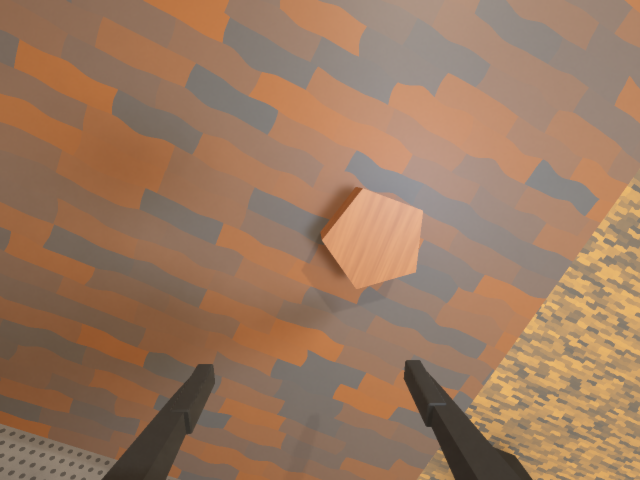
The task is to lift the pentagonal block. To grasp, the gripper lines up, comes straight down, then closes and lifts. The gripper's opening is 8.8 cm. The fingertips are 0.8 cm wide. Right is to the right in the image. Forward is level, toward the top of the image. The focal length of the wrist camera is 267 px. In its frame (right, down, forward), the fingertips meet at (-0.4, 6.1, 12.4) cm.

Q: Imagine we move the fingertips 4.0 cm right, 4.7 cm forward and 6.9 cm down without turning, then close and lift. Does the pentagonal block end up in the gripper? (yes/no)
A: yes

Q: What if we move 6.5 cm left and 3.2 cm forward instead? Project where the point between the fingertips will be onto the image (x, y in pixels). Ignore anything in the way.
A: (158, 310)
